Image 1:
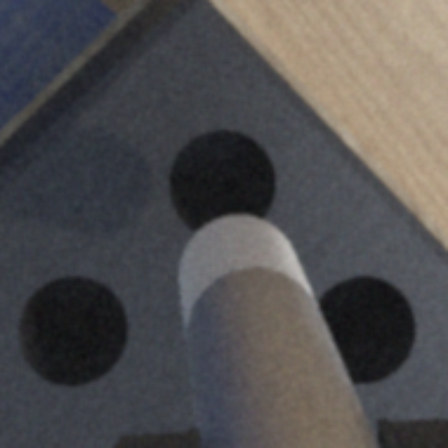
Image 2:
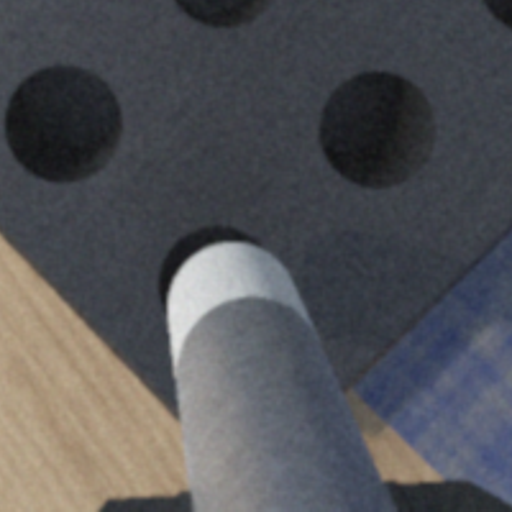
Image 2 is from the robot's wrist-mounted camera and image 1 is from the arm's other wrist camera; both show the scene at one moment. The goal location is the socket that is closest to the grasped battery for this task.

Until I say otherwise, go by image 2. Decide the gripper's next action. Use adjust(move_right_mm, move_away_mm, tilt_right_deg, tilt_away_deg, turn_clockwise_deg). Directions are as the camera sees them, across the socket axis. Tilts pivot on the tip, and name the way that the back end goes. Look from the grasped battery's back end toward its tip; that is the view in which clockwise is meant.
adjust(-1.2, 4.6, -1, 0, 0)
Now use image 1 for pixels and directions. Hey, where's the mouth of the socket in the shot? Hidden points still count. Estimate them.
(222, 184)
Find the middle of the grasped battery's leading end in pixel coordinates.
(238, 273)
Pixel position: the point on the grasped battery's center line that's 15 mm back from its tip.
(255, 338)
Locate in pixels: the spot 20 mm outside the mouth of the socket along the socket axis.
(242, 242)
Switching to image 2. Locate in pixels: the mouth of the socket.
(217, 285)
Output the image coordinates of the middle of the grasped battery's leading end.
(232, 306)
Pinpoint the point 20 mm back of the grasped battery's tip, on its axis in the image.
(259, 402)
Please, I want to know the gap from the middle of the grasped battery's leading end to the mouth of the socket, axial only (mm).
17
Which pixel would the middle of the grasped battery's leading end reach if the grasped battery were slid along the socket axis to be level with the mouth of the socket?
(218, 248)
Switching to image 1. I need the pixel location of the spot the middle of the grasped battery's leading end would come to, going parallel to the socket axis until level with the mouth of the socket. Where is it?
(221, 218)
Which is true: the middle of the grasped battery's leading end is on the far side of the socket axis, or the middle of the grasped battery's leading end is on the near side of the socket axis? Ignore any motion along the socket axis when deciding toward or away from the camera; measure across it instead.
far side
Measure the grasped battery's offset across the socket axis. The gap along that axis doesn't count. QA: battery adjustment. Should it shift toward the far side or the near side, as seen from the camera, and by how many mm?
Near side, 4 mm
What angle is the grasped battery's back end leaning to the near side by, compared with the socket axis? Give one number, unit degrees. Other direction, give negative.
0
